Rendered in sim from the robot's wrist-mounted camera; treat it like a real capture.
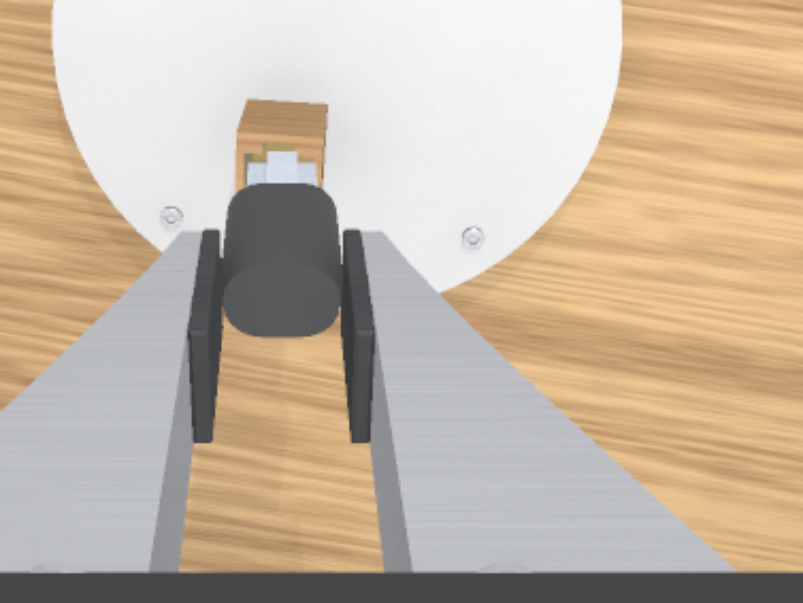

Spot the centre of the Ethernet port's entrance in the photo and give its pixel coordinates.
[278, 174]
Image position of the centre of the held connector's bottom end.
[282, 180]
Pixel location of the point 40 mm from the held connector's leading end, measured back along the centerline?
[281, 290]
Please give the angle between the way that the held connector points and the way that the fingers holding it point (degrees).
0.0 deg
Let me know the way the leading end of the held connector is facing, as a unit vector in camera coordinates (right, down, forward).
[0.00, -0.48, 0.88]
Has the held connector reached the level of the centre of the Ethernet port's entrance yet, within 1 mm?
No
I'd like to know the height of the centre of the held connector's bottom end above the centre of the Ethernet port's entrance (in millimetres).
4 mm
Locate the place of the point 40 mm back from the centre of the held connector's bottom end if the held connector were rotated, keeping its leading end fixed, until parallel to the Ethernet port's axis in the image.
[260, 288]
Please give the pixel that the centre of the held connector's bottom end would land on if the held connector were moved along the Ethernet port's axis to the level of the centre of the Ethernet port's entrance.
[283, 171]
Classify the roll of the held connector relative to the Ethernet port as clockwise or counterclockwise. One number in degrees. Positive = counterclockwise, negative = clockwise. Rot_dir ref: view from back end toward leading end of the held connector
+2.3
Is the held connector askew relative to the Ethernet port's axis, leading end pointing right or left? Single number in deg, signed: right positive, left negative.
-4.3
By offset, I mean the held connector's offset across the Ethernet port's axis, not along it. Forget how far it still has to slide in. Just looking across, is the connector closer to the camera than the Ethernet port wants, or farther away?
closer
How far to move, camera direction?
1 mm away from the camera.
